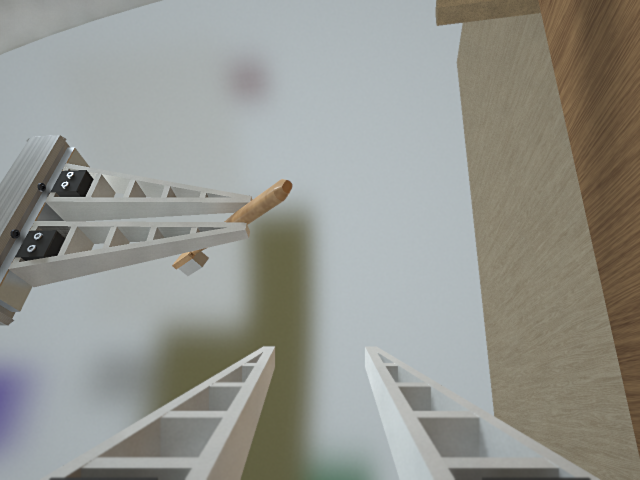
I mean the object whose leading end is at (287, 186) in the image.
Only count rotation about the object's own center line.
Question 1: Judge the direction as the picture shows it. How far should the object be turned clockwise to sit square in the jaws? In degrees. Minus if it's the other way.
-20
